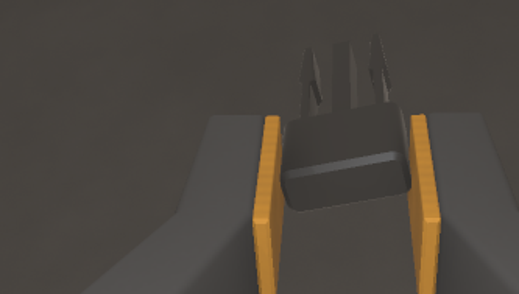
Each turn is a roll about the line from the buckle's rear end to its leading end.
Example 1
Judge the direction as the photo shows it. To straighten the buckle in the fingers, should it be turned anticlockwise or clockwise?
Clockwise
